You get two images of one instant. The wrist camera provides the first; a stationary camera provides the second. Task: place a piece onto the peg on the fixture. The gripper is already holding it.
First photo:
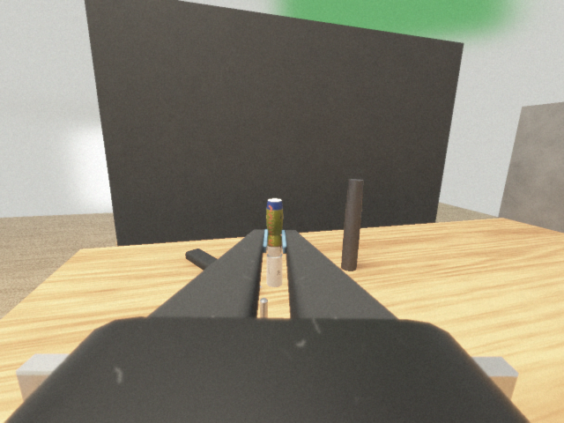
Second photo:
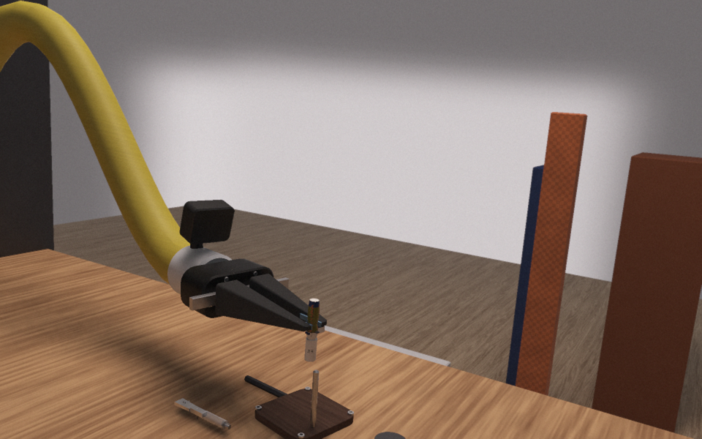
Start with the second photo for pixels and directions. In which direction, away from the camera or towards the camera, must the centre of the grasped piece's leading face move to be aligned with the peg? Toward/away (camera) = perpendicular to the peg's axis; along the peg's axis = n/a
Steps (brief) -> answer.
The second photo: lower end at (310, 359), peg at (316, 370)
The first photo: lower end at (274, 283), peg at (263, 298)
Let g be the gap along the axis, d the offset away from the second photo's camera, and s the offset to the right in the second photo
s ≈ -6.0 mm
In the second photo it looks 9.0 mm out along the axis: 0.91 g + 0.42 d = 9.0
In the first photo it looks 9.1 mm out along the axis: 0.85 g - 0.37 d + 0.37 s = 9.1
Solving: g = 11.7 mm, d = -3.8 mm
Final answer: Away
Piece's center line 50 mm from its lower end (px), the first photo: (274, 207)
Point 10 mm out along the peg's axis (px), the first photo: (263, 285)
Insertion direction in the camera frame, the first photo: [-0.02, 0.97, 0.24]
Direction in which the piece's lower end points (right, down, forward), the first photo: [-0.01, 0.97, 0.23]
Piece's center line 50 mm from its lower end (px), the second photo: (314, 305)
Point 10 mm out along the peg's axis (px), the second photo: (316, 359)
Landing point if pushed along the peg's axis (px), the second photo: (309, 372)
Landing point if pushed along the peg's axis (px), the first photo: (274, 300)
